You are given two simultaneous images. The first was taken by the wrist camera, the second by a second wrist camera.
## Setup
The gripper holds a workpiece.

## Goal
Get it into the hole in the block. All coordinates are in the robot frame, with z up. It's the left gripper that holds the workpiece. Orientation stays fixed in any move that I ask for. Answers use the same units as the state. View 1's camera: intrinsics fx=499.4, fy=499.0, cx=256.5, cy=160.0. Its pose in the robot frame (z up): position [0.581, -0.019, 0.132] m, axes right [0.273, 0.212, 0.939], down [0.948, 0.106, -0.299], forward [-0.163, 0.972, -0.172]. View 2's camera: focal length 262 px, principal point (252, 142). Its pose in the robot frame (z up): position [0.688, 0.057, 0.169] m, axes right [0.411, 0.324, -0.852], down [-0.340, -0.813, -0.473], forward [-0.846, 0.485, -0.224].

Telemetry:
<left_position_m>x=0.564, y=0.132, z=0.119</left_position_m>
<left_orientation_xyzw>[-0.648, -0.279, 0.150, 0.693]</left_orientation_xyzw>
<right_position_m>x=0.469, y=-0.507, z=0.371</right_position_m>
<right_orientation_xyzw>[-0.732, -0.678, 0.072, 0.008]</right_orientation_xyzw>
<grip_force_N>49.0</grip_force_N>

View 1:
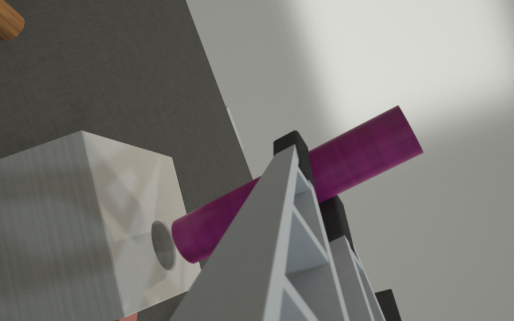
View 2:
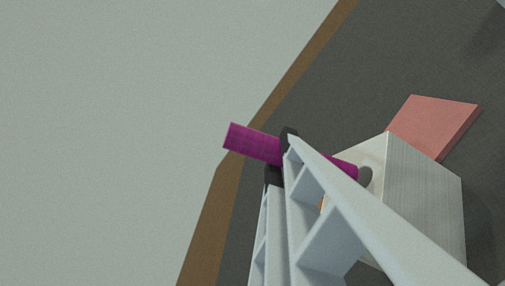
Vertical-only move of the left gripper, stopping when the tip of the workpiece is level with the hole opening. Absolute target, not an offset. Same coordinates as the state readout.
x=0.564, y=0.132, z=0.110
